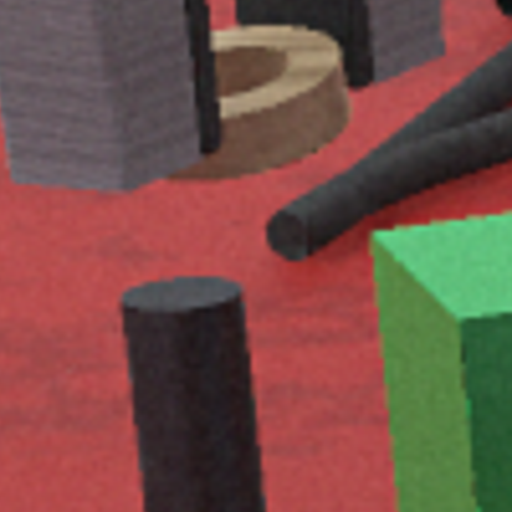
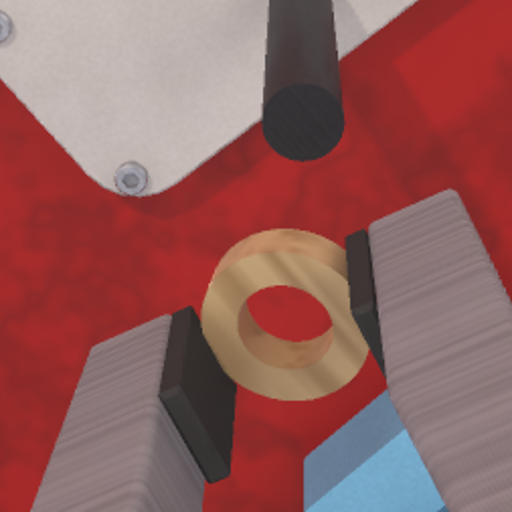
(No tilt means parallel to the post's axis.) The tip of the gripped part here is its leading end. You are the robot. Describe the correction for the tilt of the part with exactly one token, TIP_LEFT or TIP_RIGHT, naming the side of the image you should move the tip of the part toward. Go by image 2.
TIP_LEFT
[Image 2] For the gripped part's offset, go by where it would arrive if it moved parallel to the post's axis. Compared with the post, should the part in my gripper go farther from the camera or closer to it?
It should go closer to the camera.
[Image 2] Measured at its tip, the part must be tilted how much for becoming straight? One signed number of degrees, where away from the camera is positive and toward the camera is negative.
+4°
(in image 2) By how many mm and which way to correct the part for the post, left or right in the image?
1 mm right
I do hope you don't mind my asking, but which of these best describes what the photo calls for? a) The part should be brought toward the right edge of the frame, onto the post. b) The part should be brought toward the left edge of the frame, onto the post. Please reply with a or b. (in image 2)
a
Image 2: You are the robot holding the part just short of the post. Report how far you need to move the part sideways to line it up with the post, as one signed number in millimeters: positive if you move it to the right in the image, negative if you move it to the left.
+1 mm
